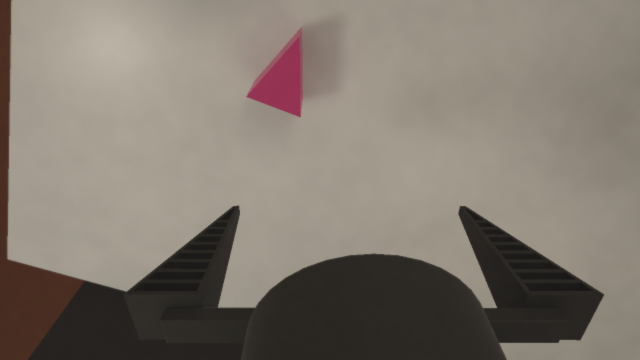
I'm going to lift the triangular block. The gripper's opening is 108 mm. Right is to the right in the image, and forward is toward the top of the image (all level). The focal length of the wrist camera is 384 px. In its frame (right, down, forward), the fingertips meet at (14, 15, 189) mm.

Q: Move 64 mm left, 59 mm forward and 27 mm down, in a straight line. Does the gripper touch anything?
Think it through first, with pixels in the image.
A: Path of the gripper's tip: (349, 209) to (215, 74)
Height above the table: 104 mm to 77 mm
Nothing is in the way.
Answer: No

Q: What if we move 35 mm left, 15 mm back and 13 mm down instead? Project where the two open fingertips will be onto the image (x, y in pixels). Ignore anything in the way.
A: (182, 219) and (382, 219)

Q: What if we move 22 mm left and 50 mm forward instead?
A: (176, 113) and (429, 114)

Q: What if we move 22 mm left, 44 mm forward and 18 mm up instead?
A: (164, 142) and (437, 143)

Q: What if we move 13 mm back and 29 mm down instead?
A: (251, 200) and (439, 201)
